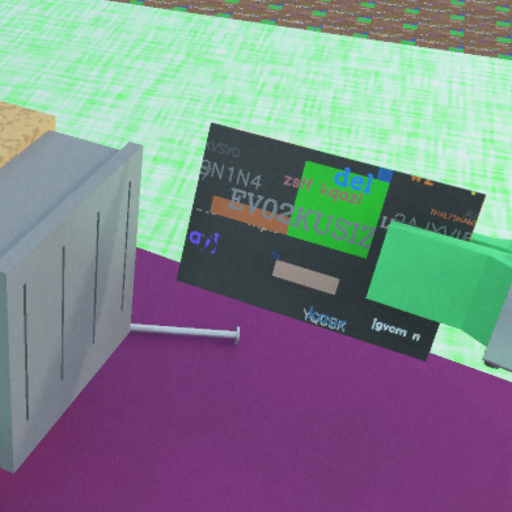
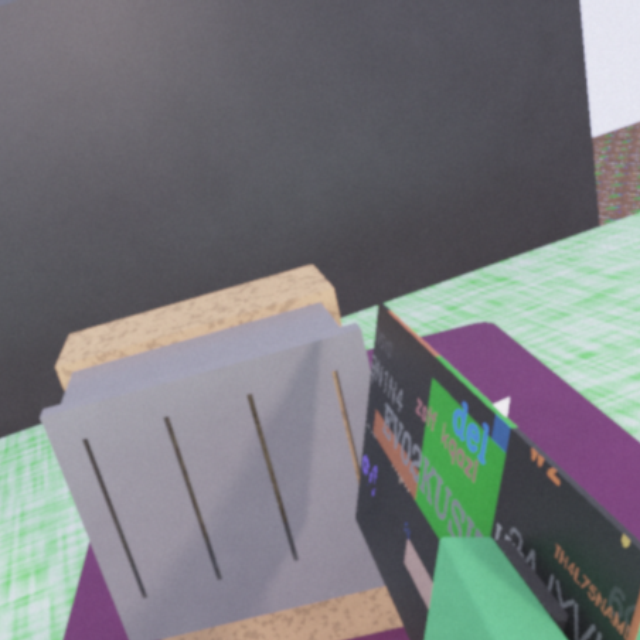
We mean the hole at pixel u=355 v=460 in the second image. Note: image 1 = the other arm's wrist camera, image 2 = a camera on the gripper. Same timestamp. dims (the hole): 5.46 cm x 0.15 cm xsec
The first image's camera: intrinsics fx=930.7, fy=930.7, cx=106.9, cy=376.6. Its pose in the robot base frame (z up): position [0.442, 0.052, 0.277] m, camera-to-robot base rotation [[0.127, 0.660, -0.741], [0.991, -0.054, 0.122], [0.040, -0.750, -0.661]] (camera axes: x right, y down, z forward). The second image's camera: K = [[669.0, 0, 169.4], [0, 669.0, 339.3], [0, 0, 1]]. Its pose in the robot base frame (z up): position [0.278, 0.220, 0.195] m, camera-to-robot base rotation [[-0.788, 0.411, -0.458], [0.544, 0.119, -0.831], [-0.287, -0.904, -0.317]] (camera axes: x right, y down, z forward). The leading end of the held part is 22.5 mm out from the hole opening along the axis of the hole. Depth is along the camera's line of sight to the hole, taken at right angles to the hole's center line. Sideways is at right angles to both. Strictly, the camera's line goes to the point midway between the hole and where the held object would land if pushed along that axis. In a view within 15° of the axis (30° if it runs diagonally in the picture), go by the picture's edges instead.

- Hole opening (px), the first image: [125, 249]
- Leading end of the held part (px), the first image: [193, 204]
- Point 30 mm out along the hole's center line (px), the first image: [203, 274]
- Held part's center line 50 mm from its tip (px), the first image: [339, 247]
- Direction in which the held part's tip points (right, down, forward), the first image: [-0.89, -0.33, 0.32]
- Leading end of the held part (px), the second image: [367, 416]
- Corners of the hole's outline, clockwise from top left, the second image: [332, 374], [337, 373], [376, 538], [371, 540]
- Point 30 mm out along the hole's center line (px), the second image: [389, 526]
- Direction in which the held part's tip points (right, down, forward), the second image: [0.00, -0.33, 0.94]
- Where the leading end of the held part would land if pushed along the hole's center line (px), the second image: [343, 378]
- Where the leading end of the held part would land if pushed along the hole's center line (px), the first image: [132, 186]
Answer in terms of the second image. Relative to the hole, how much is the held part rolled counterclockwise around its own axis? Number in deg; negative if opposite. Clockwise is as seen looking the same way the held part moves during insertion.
-17
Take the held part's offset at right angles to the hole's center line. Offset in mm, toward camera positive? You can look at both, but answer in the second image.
23.4 mm
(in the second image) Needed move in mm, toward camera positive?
-23.4 mm
